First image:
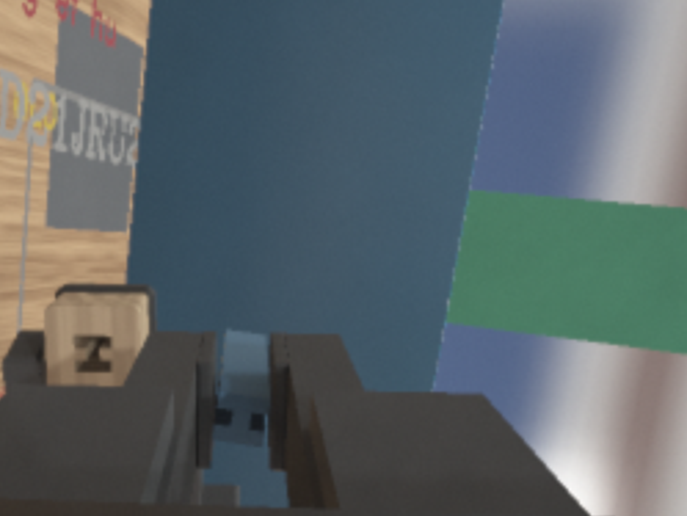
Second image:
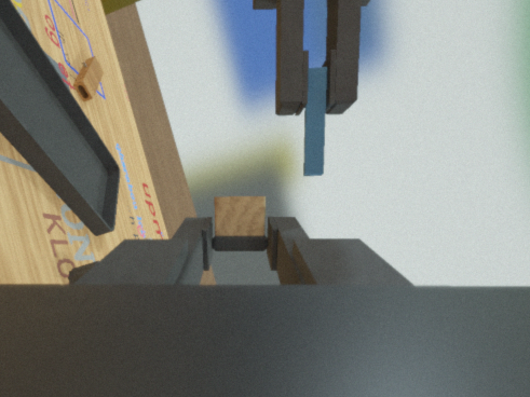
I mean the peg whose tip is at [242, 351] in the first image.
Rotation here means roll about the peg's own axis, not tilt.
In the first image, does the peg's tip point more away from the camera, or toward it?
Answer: away

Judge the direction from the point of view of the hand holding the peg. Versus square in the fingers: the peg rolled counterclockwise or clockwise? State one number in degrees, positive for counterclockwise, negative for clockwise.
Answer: -8

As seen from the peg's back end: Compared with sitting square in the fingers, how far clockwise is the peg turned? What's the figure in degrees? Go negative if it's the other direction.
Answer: 8
